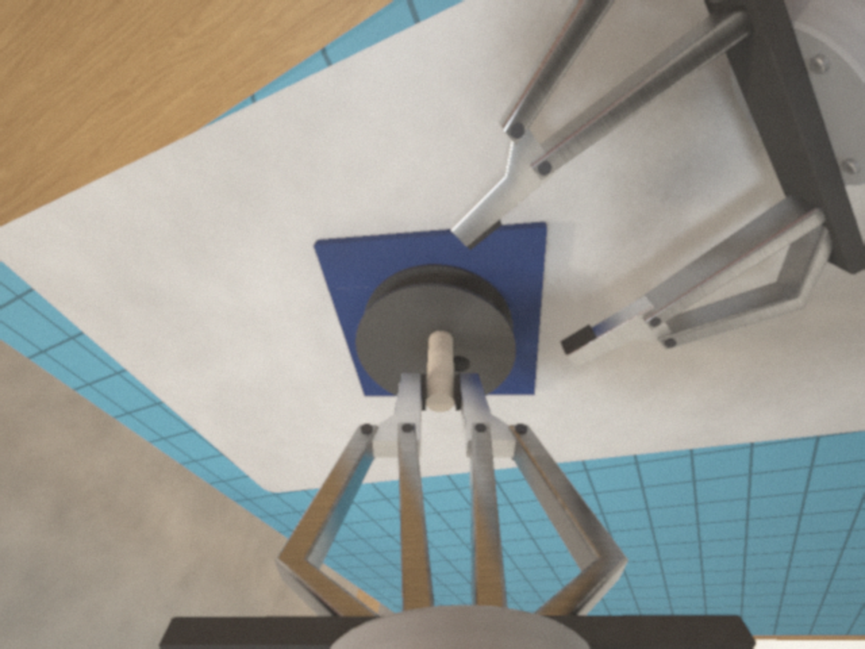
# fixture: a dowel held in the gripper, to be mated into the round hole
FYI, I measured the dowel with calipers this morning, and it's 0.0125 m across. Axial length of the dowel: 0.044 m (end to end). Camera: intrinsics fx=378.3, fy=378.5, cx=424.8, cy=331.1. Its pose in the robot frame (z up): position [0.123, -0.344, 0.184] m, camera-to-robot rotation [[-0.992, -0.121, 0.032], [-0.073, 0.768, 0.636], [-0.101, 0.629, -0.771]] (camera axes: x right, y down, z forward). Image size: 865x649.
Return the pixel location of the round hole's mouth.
[459, 364]
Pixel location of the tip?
[440, 340]
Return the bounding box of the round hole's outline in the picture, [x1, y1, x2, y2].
[447, 355, 470, 372]
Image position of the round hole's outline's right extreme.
[470, 365]
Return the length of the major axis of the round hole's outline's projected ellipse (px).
23
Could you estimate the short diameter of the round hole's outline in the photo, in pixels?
16
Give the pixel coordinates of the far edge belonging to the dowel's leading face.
[440, 349]
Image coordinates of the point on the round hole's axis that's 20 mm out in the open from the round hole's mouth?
[457, 390]
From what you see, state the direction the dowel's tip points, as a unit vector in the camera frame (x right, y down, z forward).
[0.04, -0.61, 0.79]
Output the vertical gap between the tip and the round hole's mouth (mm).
0.6
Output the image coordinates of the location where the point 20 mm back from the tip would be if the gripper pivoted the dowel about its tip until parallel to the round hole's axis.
[438, 366]
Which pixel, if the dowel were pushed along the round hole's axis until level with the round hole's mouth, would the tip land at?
[441, 339]
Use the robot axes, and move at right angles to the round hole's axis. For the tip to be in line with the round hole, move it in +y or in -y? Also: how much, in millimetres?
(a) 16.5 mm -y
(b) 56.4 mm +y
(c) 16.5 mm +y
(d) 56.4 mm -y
c
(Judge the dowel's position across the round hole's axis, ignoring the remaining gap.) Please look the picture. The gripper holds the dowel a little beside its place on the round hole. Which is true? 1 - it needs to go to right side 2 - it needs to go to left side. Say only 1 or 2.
1
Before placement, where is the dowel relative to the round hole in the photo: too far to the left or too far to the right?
It's too far to the left.
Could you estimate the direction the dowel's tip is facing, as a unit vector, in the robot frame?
[0.06, 0.03, -1.00]
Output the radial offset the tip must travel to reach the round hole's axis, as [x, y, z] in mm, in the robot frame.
[-11.9, 16.5, 0.0]
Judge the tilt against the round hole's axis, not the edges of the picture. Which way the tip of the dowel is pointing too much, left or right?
It points too much to the left.
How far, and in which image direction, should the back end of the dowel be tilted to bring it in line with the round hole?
3.4° to the left
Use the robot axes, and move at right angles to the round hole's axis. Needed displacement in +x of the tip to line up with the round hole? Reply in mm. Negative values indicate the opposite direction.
-11.9
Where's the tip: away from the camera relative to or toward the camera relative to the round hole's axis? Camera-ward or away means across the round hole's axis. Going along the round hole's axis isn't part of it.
toward
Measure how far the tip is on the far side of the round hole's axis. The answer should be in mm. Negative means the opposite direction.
-17.2
